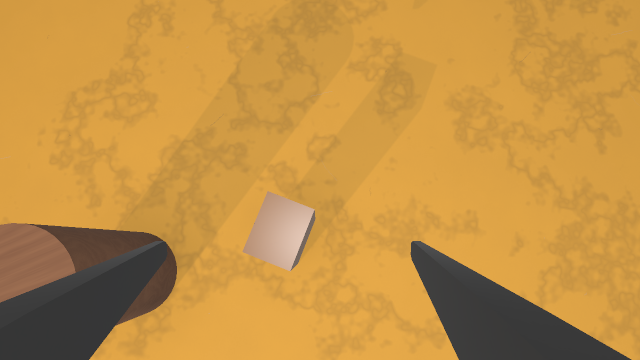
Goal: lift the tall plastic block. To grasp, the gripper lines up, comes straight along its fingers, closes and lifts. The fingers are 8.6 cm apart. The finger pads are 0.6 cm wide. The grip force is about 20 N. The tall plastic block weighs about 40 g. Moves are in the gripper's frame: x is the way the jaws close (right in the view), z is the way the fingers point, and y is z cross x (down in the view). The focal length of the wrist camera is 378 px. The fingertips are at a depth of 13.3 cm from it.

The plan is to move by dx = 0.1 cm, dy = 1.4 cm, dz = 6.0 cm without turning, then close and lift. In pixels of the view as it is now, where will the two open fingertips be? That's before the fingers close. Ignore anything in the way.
[216, 233] and [382, 233]

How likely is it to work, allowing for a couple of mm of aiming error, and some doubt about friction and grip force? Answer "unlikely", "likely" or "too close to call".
likely

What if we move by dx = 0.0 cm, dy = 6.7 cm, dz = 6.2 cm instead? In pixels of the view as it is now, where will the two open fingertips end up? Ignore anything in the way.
[219, 326] and [377, 326]

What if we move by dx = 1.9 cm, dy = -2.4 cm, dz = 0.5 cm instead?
[221, 178] and [463, 179]
